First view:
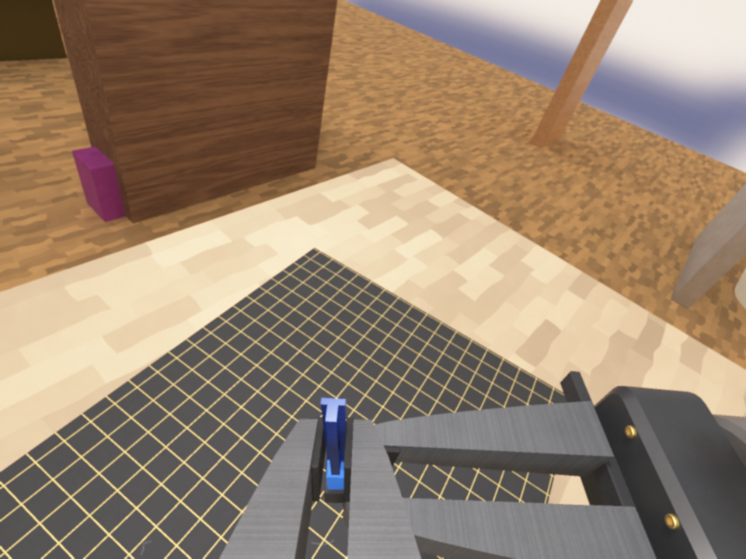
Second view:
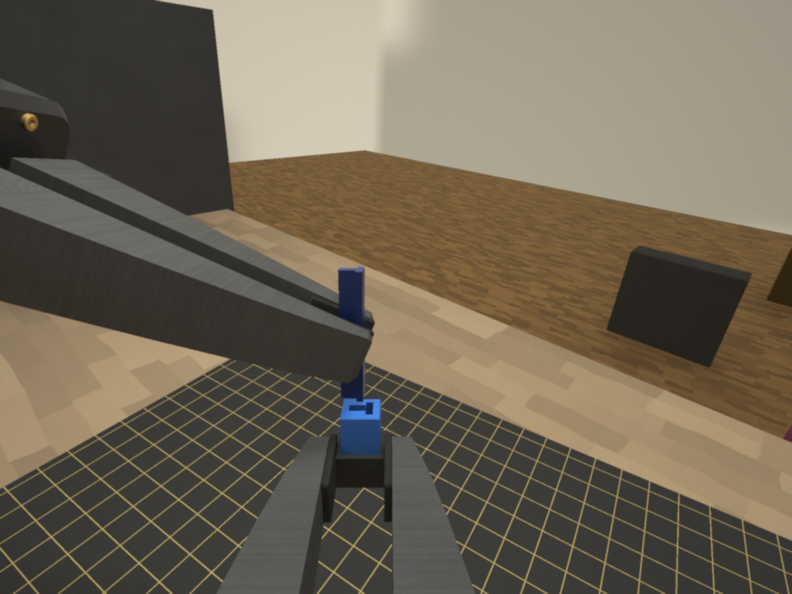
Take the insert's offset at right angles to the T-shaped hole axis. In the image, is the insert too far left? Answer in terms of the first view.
Yes
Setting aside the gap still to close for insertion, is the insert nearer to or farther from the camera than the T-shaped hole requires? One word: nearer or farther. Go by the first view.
nearer
